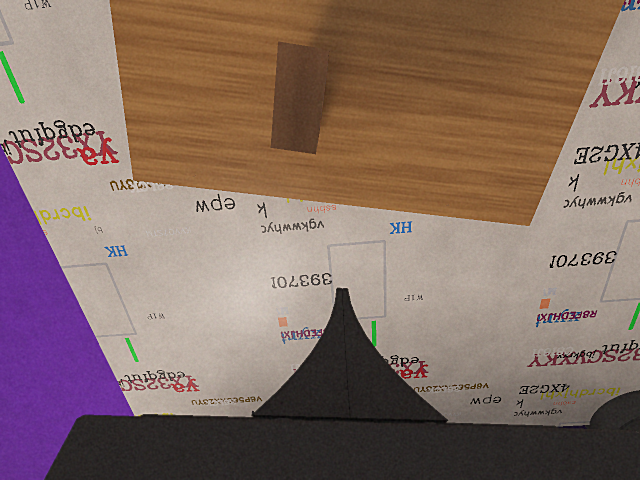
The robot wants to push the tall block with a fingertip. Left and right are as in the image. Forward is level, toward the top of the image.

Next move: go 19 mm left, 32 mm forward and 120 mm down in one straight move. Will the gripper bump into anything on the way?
No.
